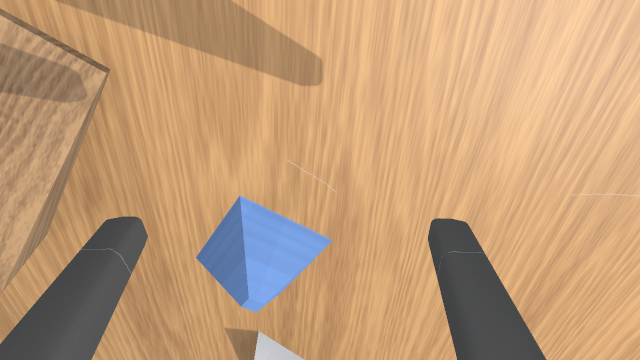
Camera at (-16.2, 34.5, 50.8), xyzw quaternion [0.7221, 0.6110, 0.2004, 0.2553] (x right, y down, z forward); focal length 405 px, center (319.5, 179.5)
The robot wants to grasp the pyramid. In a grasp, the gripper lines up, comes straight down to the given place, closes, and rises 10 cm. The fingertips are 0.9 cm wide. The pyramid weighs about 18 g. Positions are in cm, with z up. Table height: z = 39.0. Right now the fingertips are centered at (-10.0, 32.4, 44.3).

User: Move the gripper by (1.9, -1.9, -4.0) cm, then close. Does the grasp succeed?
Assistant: No.

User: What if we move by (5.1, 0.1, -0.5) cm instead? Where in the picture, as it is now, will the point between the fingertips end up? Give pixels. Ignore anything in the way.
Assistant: (328, 334)

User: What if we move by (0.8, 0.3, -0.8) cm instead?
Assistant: (307, 228)

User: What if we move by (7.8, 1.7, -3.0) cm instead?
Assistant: (378, 311)

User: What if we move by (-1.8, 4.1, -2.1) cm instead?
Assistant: (453, 88)

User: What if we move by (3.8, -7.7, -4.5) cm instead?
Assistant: (127, 238)

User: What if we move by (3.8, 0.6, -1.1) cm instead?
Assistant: (337, 291)

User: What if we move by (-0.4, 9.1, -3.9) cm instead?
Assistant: (628, 78)
